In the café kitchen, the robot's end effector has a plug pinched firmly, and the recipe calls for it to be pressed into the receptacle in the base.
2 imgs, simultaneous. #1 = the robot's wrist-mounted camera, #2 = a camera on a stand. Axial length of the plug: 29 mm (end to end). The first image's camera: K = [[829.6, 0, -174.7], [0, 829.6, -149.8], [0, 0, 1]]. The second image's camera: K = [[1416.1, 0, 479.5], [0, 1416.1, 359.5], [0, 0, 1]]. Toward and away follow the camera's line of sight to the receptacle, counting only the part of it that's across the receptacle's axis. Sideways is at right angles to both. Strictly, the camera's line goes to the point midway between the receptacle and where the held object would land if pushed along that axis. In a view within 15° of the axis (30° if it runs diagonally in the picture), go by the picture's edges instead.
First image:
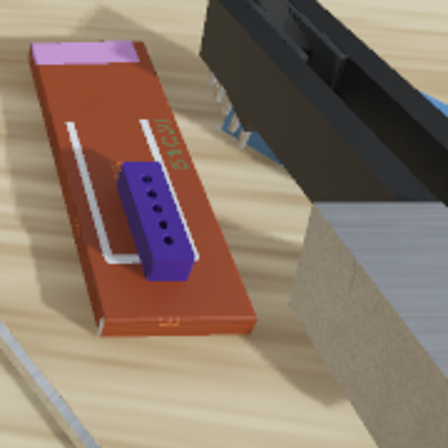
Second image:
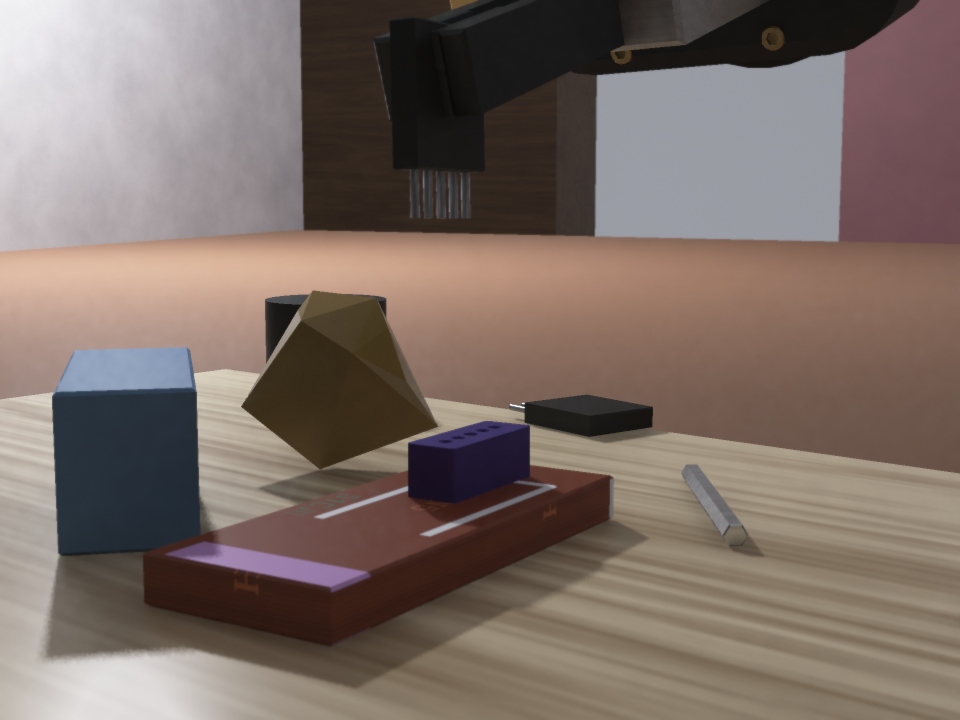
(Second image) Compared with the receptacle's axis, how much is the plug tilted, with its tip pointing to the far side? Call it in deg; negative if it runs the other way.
-3
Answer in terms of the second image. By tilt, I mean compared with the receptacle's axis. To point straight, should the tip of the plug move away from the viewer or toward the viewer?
away
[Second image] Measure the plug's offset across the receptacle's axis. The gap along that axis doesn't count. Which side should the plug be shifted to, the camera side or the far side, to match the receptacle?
The camera side, 4 mm.
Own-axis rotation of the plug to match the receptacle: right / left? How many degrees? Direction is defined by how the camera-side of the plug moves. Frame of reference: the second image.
0°
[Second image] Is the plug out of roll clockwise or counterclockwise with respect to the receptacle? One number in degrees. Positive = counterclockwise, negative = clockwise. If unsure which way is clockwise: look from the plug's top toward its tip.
0
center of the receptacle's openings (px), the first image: [157, 208]
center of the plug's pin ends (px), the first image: [224, 113]
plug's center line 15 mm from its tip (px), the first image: [248, 61]
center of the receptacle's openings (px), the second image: [471, 434]
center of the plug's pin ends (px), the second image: [441, 218]
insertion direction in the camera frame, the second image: [0.00, 0.99, 0.13]
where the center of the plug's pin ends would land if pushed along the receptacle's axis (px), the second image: [442, 428]
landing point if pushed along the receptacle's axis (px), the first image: [188, 212]
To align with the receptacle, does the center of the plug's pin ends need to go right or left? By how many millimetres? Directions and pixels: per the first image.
left, 6 mm
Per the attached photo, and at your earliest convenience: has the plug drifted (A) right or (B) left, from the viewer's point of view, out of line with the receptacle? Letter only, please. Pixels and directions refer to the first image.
A
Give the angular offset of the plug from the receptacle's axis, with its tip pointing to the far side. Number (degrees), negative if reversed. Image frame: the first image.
0
